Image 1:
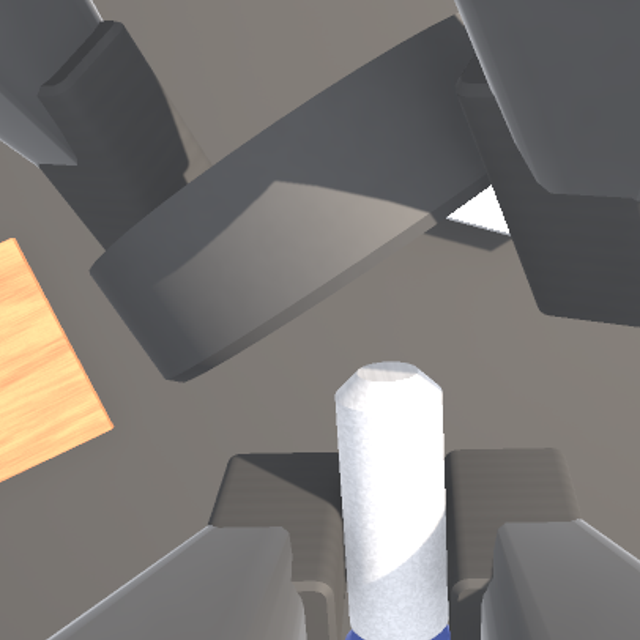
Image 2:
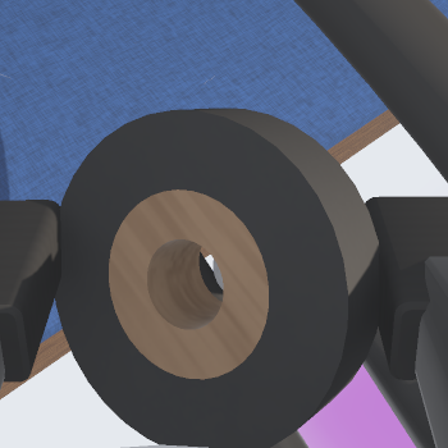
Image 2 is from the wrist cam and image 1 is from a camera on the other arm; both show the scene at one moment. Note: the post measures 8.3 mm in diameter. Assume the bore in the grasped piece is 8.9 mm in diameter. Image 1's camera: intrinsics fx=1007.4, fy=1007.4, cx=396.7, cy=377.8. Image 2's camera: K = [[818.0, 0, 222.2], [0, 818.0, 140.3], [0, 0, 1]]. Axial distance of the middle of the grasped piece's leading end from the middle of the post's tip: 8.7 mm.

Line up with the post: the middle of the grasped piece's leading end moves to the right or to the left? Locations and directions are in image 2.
Right
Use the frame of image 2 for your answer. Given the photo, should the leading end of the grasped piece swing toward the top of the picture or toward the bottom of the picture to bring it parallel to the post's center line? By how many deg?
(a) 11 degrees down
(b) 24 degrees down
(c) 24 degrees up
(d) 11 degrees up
a
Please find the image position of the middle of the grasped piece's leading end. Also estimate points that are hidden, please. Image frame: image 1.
x=364, y=258
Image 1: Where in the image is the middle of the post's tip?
x=387, y=371
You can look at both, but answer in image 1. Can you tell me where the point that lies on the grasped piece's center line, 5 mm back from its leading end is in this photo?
x=326, y=201
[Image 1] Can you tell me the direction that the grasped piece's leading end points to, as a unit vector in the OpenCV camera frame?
[0.55, 0.82, 0.16]
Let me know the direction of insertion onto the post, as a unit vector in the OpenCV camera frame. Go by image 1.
[0.04, 0.94, 0.33]
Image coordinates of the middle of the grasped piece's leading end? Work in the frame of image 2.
x=234, y=265
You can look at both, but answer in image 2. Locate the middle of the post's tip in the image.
x=247, y=265
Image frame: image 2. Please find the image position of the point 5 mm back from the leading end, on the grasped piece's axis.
x=209, y=274
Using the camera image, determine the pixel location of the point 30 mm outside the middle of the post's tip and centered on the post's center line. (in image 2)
x=253, y=262
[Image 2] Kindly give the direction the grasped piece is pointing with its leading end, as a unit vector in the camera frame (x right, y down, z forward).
[0.50, -0.06, 0.86]
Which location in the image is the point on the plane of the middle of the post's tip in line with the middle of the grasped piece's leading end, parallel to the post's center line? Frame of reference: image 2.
x=234, y=266
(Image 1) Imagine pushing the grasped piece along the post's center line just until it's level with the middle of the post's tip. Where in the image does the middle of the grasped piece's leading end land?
x=369, y=368
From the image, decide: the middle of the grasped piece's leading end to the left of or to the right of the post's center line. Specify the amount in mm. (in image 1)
1.3 mm left
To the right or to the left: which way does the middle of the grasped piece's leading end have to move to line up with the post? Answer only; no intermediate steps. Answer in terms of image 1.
Right
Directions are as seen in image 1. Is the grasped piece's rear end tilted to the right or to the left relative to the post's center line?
Left
